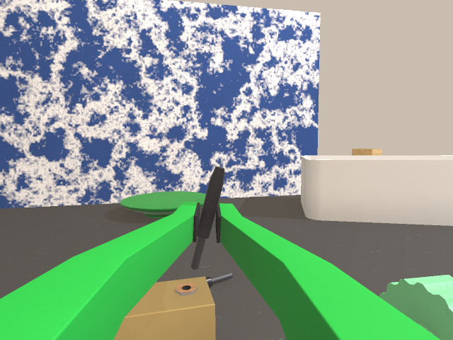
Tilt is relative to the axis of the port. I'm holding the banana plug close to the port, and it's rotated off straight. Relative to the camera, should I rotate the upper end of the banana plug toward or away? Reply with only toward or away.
away

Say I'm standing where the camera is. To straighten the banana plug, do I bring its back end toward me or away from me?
Away

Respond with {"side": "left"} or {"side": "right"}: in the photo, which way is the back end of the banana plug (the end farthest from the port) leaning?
{"side": "right"}

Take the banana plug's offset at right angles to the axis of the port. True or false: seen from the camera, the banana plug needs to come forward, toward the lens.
True

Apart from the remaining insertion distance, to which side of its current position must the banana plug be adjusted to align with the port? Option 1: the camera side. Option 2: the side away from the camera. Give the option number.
1

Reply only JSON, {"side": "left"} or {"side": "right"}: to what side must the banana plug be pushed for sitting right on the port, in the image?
{"side": "left"}

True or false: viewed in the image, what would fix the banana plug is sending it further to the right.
False

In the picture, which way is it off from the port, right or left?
right
